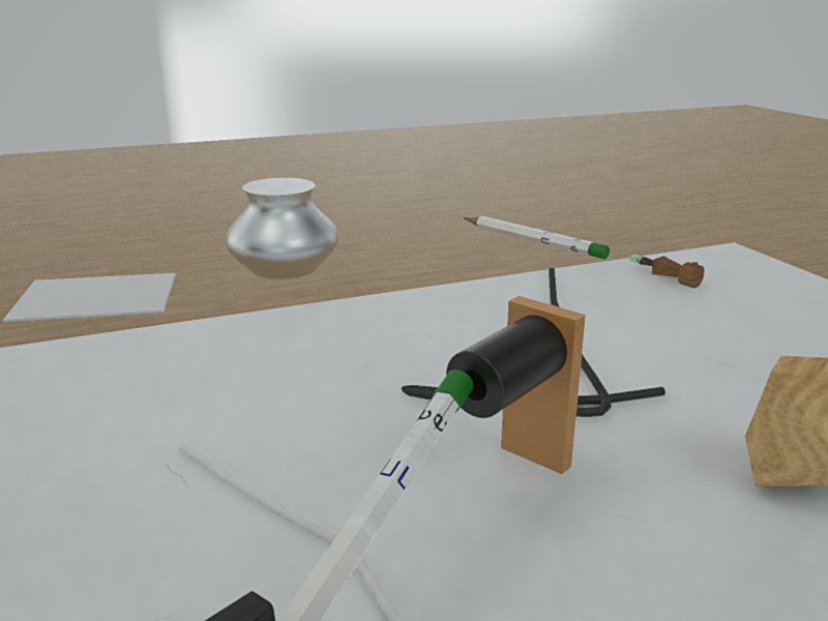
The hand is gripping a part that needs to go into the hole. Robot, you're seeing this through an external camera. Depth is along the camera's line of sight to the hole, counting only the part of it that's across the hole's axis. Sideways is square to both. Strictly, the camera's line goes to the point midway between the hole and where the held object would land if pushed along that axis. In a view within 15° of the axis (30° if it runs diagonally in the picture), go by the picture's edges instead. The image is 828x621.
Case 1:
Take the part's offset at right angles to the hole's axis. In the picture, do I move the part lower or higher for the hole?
Move it lower in the picture.
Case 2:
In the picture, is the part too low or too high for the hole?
It's too high in the picture.
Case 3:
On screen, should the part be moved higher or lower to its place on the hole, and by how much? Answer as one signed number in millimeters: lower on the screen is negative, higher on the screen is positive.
-3.9 mm
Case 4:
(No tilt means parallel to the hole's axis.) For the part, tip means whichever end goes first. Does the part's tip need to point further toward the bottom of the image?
Yes
